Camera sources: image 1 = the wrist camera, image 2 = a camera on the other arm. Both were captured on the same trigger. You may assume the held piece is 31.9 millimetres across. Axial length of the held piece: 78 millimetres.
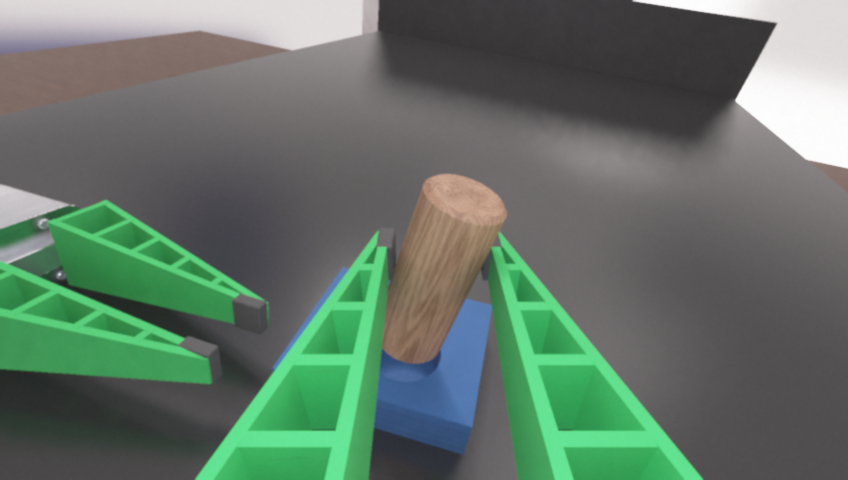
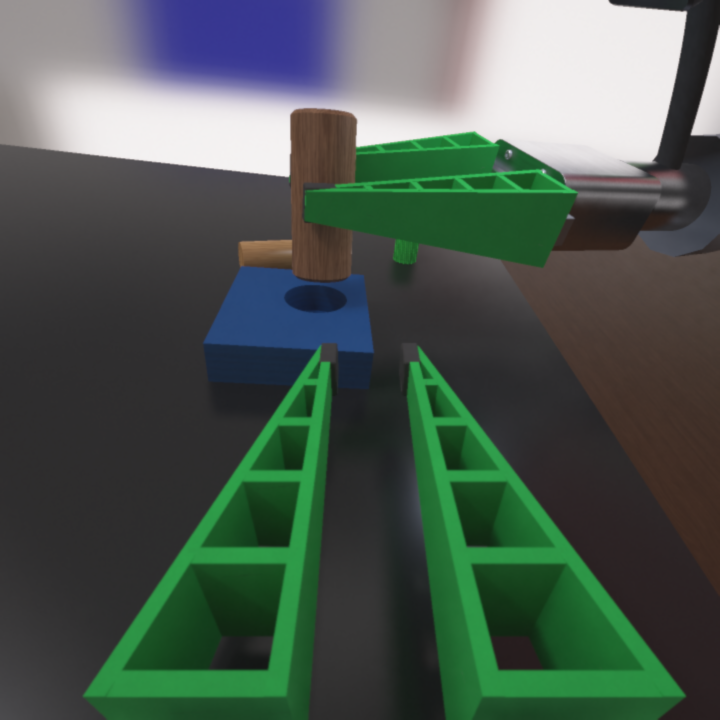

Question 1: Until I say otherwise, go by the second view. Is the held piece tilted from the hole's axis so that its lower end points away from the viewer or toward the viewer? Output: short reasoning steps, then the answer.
If it were straight, the held piece would be seen about 67° from end-on
It's seen about 77° from end-on
Its rear end leans 77 - 67 = 10° away from the viewer, so its lower end points toward the viewer
So: toward

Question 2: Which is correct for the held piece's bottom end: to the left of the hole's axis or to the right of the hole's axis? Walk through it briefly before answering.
Lower end at [321, 276], hole at [315, 298]
Gap along the axis ≈ 12.8 mm
Pushed straight in, it lands at [320, 297]
Its miss has a component of 4.8 px to the right
Scale that way ≈ 1.78 px/mm
Offset = 4.8 / 1.78 = 2.7 mm
So: right

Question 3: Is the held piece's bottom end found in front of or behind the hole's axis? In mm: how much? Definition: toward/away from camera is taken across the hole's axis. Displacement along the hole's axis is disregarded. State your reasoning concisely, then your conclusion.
The second view: lower end at [321, 276], hole at [315, 298]
The first view: lower end at [407, 337], hole at [404, 350]
Let g be the gap along the axis, d the offset away from the second view's camera, and s the offset to the right in the second view
s ≈ 2.7 mm
In the second view it looks 11.8 mm out along the axis: 0.9 g + 0.44 d = 11.8
In the first view it looks 0.3 mm across the axis (right is positive): 0.99 d - 0.16 s = 0.3
Solving: g = 12.7 mm, d = 0.7 mm
So: behind, 0.7 mm

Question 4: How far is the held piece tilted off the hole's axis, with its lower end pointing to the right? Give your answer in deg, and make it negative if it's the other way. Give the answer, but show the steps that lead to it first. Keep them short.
Lower end at [321, 276]
50 mm back along its center line: [323, 177]
If it were straight, that would be at [326, 179]
The difference has a component of 3.3 px to the left
At about 2.06 px/mm, that's 3.3 / 2.06 = 1.6 mm
Its rear end leans asin(1.6 / 50) = 2° that way, so its lower end points to the right
So: 2

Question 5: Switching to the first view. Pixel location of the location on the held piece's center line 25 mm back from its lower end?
[423, 299]

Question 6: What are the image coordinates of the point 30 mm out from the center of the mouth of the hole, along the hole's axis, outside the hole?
[410, 305]

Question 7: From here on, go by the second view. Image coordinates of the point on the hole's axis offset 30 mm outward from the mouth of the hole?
[317, 246]

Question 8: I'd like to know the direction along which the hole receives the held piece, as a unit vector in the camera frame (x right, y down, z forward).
[-0.10, 0.82, 0.56]

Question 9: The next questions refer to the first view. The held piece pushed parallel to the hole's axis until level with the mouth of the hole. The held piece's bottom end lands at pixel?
[404, 355]

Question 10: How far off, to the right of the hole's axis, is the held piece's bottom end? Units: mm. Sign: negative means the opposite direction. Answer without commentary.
0.3

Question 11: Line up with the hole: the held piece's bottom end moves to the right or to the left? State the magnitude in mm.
left, 0.3 mm

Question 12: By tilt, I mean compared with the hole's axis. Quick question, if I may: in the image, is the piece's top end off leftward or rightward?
It is off 11° rightward.
